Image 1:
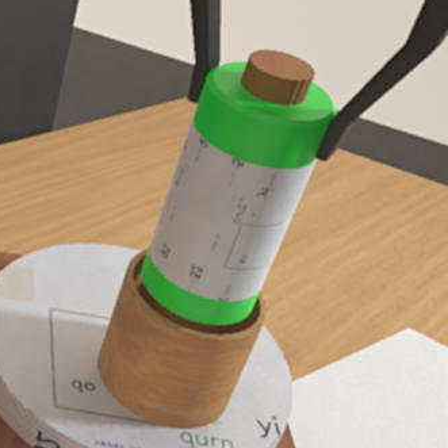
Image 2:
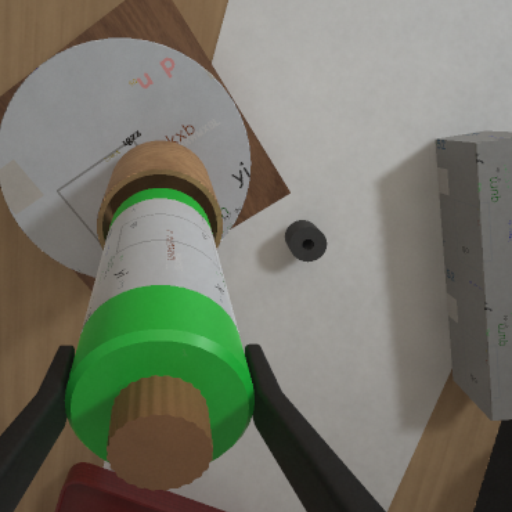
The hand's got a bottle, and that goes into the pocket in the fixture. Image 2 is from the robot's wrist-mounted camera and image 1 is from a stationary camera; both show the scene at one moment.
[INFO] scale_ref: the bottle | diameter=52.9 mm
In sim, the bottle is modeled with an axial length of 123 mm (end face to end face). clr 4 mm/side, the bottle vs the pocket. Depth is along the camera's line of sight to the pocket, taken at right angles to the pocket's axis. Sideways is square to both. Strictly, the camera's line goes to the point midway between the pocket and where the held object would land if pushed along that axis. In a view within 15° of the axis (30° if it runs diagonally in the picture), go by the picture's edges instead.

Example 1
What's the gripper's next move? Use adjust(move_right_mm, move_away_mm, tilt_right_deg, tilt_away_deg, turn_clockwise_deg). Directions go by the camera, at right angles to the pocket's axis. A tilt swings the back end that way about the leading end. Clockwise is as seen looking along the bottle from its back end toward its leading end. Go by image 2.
adjust(-0.2, -2.0, 0, 0, 0)
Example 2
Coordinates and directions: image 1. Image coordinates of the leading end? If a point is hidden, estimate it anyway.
(195, 288)
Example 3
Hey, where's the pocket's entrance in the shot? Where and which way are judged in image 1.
(196, 289)
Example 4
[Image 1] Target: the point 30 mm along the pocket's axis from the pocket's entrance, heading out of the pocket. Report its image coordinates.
(214, 241)
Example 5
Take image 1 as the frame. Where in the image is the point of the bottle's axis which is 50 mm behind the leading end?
(227, 205)
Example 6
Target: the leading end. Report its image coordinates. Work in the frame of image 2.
(160, 233)
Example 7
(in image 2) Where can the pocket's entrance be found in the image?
(159, 228)
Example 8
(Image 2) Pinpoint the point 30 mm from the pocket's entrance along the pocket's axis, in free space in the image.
(159, 257)
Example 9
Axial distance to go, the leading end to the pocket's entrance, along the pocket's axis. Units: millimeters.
1.7 mm
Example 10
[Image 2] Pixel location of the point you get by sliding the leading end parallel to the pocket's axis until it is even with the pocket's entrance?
(160, 232)
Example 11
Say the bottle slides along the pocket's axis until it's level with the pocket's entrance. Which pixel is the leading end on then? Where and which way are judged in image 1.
(194, 291)
